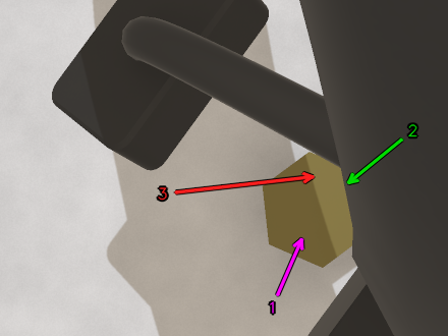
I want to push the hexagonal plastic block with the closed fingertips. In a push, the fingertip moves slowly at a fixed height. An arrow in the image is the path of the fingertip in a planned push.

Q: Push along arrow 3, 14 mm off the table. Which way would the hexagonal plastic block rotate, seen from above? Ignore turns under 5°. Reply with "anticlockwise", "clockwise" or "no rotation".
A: clockwise
